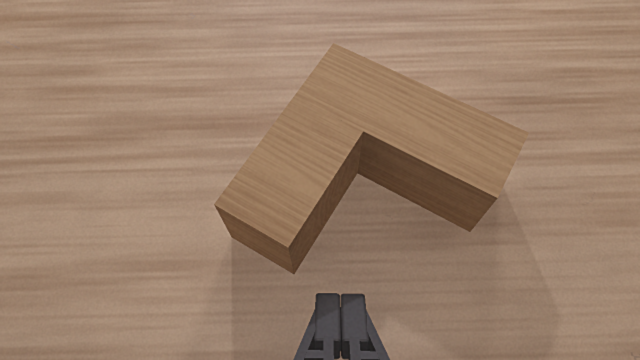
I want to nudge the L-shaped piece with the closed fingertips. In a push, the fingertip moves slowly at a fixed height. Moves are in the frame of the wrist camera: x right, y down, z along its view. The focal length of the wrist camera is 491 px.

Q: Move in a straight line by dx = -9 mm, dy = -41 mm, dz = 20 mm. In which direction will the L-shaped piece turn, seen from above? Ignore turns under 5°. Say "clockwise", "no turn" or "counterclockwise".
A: clockwise
